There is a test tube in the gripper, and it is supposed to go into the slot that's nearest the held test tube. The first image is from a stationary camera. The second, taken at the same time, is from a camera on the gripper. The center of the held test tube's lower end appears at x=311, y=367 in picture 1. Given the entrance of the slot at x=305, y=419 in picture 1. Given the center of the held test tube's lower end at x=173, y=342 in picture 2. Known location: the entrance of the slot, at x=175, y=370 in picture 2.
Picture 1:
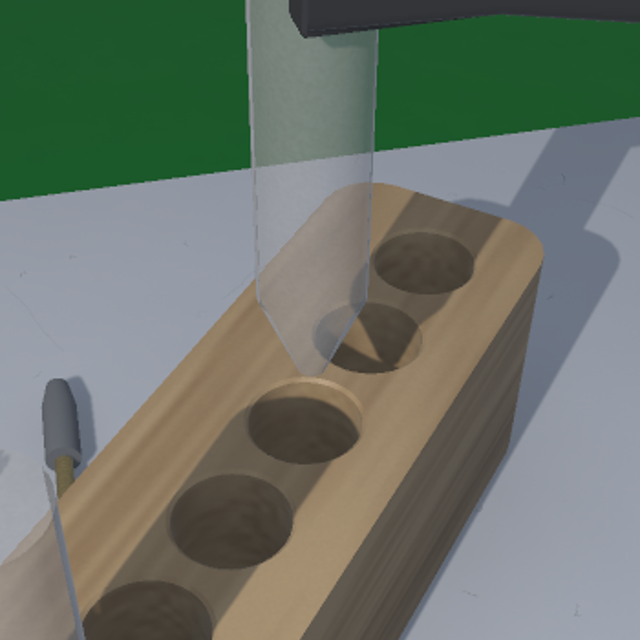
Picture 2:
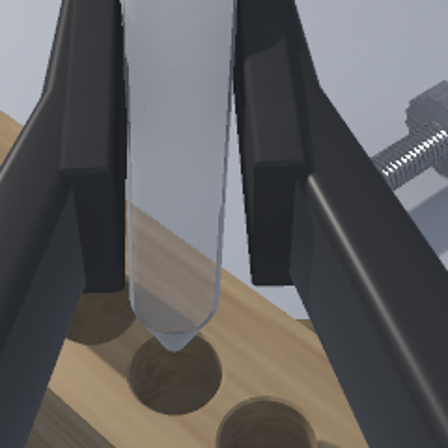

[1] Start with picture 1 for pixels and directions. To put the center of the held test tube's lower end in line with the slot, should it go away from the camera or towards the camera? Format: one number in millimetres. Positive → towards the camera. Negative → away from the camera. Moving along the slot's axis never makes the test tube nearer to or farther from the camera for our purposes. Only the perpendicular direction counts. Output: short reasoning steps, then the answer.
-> Picture 1: leading end at x=311, y=367, slot at x=305, y=419
Picture 2: leading end at x=173, y=342, slot at x=175, y=370
Let g be the gap along the axis, d the offset away from picture 1's camera, and s the offset to the right in picture 1
s ≈ 1.0 mm
In picture 1 it looks 8.4 mm out along the axis: 0.7 g + 0.71 d = 8.4
In picture 2 it looks -0.1 mm across the axis (right is positive): 0.95 d - 0.31 s = -0.1
Solving: g = 11.8 mm, d = 0.2 mm
Answer: 0.2

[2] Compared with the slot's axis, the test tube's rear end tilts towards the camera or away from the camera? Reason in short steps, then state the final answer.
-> Leading end at x=311, y=367
50 mm back along its center line: x=312, y=87
If it were straight, that would be at x=316, y=95
The difference has a component of 7.8 px away from the camera
At about 3.91 px/mm, that's 7.8 / 3.91 = 2.0 mm
Its rear end leans asin(2.0 / 50) = 2° that way, so its leading end points towards the camera
Answer: Away

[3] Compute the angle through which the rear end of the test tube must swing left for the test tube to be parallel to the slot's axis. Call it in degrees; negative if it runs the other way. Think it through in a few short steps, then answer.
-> Leading end at x=311, y=367
50 mm back along its center line: x=312, y=87
If it were straight, that would be at x=316, y=95
The difference has a component of 4.2 px left
At about 7.43 px/mm, that's 4.2 / 7.43 = 0.6 mm
Its rear end leans asin(0.6 / 50) = 1° that way, so its leading end points right
Answer: -1
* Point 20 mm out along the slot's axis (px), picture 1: x=306, y=330
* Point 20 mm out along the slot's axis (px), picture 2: x=172, y=313
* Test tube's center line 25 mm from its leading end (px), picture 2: x=175, y=264
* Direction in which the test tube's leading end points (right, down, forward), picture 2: [-0.01, 0.78, 0.62]
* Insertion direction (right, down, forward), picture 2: [0.03, 0.78, 0.62]
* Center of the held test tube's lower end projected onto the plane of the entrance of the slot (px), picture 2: x=175, y=374
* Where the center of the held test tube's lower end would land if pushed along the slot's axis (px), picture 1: x=310, y=418
